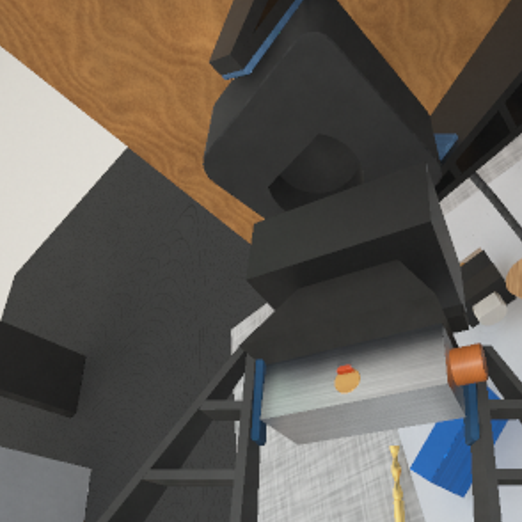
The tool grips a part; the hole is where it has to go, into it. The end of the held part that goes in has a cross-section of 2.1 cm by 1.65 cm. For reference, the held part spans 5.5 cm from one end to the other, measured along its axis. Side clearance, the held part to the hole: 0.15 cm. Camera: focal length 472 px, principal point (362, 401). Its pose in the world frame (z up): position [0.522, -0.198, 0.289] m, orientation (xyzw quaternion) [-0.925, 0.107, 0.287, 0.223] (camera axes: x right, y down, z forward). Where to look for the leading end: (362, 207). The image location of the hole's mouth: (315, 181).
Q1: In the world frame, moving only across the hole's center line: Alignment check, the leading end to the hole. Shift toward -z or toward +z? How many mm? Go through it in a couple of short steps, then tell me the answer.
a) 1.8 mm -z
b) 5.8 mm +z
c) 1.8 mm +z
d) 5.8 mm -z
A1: Move to the right ≈ -11.0 mm, along [0.81, -0.02, -0.59]
Move further from the camera ≈ 0.9 mm, along [-0.59, -0.03, -0.81]
z: -11.0 × -0.59 + 0.9 × -0.81 = 5.8 mm
Final answer: b

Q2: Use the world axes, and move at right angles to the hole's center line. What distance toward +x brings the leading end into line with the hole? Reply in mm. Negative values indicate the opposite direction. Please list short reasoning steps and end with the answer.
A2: Move to the right ≈ -11.0 mm, along [0.81, -0.02, -0.59]
Move further from the camera ≈ 0.9 mm, along [-0.59, -0.03, -0.81]
x: -11.0 × 0.81 + 0.9 × -0.59 = -9.4 mm
Final answer: -9.4

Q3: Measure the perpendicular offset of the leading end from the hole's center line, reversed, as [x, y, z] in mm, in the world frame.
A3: [-9.4, 0.2, 5.7]

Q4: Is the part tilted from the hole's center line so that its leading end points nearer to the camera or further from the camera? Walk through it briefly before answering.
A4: Leading end at (362, 207)
50 mm back along its center line: (362, 396)
If it were straight, that would be at (377, 387)
The difference has a component of 8.5 px further from the camera
At about 2.84 px/mm, that's 8.5 / 2.84 = 3.0 mm
Its tail end leans asin(3.0 / 50) = 3° that way, so its leading end points nearer to the camera
Final answer: nearer

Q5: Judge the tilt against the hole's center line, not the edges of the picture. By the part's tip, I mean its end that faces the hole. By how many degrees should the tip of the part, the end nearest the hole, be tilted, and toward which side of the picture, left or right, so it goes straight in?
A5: 3° to the left

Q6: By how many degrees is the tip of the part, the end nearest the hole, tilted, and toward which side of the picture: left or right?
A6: 3° to the right

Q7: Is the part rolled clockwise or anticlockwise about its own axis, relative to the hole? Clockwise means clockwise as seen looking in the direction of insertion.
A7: clockwise

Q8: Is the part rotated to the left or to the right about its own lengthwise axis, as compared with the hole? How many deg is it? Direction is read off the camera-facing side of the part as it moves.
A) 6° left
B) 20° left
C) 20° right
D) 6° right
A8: C

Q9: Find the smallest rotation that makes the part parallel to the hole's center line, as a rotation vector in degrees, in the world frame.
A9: [-1, 0, 4]
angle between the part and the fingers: 11°
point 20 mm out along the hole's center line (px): (315, 236)
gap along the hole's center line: 11.4 mm
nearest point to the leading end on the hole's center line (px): (315, 211)
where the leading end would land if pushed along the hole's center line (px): (360, 177)
